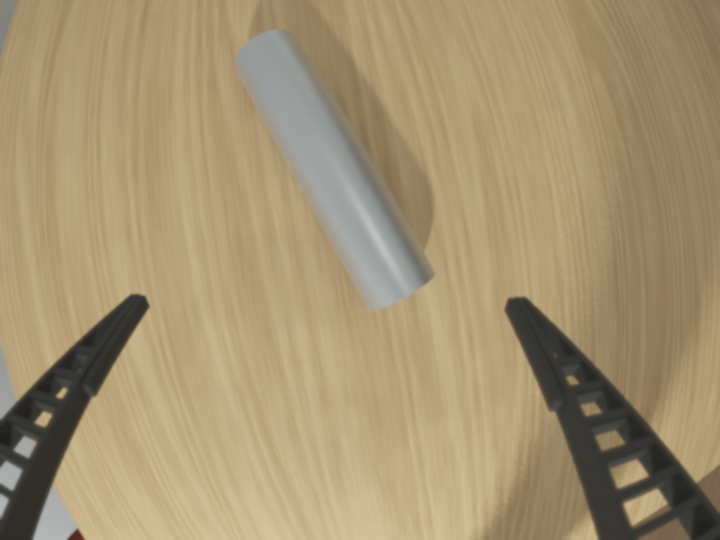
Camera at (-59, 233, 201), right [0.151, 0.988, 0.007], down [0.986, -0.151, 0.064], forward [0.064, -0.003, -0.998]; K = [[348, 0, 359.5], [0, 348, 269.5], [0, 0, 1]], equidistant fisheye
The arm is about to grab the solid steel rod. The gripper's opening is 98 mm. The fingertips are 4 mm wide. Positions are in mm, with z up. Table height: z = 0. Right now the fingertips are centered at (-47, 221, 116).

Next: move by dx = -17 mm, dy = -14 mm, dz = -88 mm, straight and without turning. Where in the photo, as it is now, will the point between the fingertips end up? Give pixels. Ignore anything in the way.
(305, 247)

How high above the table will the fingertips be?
28 mm

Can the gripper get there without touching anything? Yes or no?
No

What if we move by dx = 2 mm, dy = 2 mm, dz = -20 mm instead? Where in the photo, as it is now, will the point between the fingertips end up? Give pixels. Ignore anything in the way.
(331, 300)

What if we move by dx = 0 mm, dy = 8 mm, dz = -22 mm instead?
(350, 289)

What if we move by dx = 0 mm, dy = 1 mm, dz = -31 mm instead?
(330, 289)

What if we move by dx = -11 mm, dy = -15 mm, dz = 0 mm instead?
(251, 270)

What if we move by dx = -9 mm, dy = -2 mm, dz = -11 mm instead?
(310, 268)

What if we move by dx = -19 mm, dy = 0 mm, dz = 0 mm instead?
(305, 227)

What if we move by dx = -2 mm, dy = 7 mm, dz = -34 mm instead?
(347, 278)

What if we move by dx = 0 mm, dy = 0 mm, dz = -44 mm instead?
(330, 285)
